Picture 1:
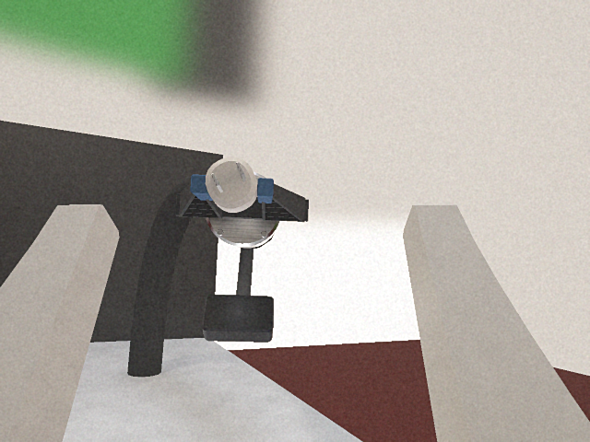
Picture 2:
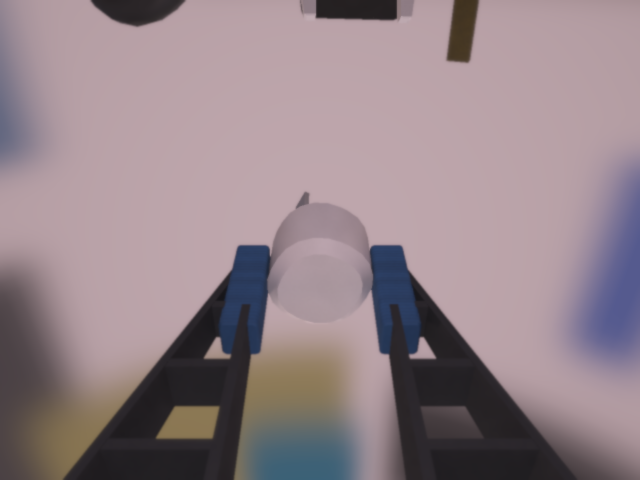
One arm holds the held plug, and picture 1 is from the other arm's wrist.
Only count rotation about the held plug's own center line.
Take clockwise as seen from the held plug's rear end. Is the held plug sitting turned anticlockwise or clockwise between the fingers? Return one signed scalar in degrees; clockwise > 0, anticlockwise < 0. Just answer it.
+28
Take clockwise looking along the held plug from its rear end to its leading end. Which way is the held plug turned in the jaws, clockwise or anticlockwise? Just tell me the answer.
Clockwise
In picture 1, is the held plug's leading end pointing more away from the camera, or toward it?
Toward
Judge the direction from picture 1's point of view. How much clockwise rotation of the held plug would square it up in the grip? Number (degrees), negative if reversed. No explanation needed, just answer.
+28
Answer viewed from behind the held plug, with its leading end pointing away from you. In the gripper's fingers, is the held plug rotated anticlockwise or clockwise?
Clockwise
